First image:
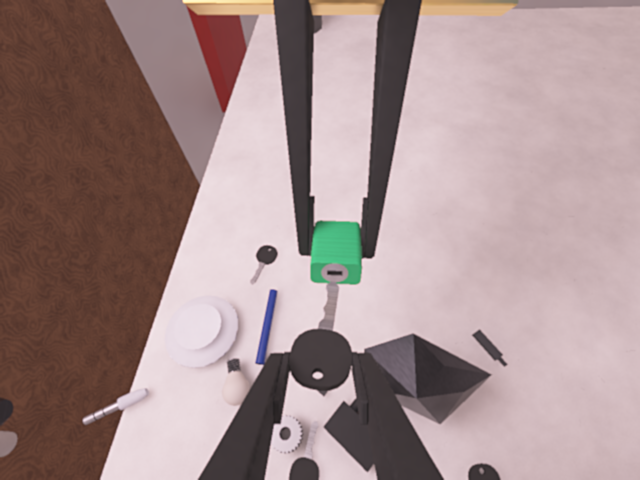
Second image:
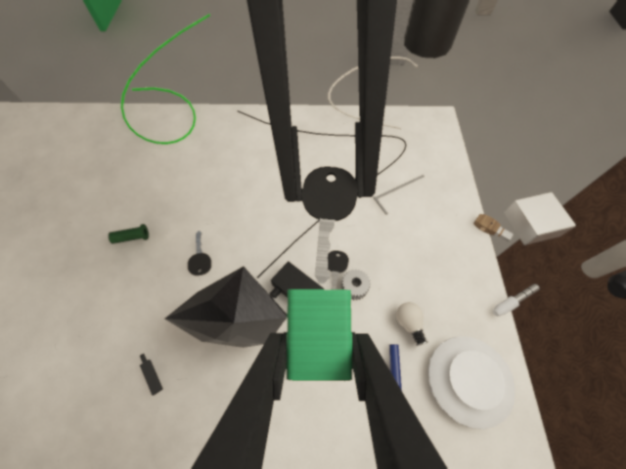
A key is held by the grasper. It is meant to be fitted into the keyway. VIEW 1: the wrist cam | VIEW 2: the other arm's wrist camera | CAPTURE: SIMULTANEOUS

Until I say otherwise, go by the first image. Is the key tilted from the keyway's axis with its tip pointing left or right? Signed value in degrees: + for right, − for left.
5
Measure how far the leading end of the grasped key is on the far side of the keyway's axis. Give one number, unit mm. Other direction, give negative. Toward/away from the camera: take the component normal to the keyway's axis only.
4.2
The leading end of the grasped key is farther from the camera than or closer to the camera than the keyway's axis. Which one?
farther
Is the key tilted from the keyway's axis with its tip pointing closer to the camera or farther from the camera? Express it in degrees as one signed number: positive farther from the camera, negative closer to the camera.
0
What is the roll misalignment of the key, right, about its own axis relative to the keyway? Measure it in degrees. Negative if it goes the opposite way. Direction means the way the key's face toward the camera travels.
0
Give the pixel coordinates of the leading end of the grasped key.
(333, 283)
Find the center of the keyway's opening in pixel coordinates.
(334, 273)
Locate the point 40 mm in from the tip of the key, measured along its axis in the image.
(319, 362)
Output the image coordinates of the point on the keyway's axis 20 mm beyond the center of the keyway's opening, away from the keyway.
(333, 307)
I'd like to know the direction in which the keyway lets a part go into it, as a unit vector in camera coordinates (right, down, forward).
[0.06, -0.64, 0.76]
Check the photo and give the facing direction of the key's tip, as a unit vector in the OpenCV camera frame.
[0.15, -0.64, 0.75]
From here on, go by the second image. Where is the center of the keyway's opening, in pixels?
(320, 289)
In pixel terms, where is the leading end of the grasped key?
(321, 283)
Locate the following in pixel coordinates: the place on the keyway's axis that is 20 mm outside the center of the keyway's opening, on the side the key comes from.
(320, 239)
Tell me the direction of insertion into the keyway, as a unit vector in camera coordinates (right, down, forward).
[0.00, 0.98, -0.18]
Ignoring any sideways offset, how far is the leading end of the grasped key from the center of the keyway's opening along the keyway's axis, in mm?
2.5 mm
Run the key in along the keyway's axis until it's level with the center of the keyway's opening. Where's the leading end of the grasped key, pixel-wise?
(321, 290)
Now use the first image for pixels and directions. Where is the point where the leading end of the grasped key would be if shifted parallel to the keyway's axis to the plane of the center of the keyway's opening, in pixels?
(333, 279)
